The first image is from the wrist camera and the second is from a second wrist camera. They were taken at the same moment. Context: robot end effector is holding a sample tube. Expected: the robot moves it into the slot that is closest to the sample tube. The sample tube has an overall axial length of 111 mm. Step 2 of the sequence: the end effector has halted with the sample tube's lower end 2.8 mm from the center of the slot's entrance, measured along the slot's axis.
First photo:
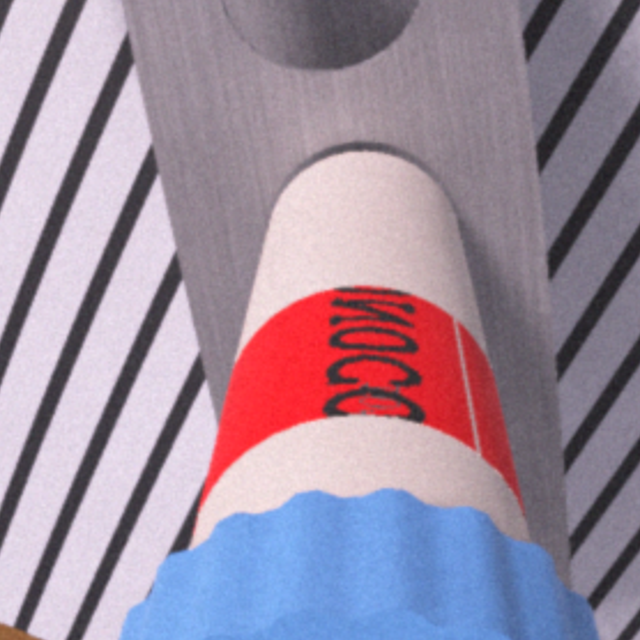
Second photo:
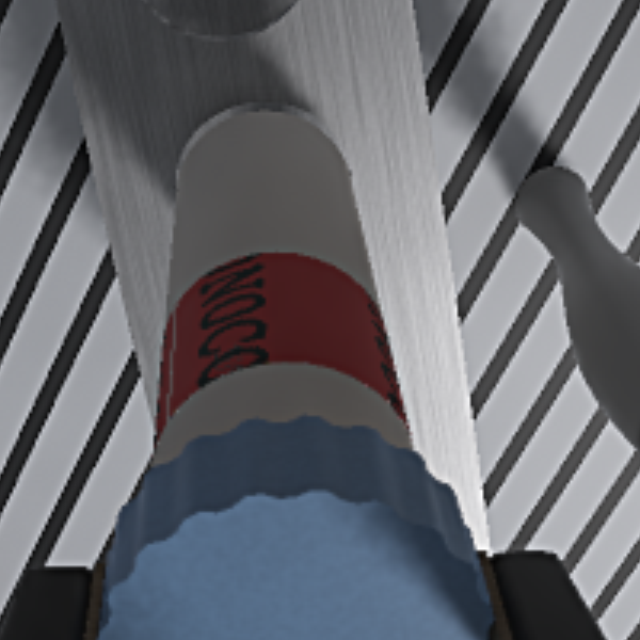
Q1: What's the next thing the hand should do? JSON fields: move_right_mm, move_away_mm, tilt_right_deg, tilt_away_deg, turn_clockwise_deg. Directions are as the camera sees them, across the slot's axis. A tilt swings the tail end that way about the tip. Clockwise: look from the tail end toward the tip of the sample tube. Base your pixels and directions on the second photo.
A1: {"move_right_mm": 0.0, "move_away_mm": 0.1, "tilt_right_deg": 0, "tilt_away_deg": 0, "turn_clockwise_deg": 0}
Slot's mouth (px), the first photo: (363, 234)
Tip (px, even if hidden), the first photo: (363, 241)
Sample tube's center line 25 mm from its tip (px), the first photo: (363, 304)
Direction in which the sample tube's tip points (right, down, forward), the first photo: [0.01, -0.54, 0.84]
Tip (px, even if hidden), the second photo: (264, 192)
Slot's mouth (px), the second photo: (264, 186)
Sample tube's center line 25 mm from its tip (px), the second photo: (268, 256)
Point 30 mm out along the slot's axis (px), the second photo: (268, 263)
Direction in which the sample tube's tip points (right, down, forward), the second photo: [-0.07, -0.27, 0.96]
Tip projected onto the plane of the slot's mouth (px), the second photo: (264, 185)
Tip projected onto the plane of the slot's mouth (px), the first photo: (363, 235)
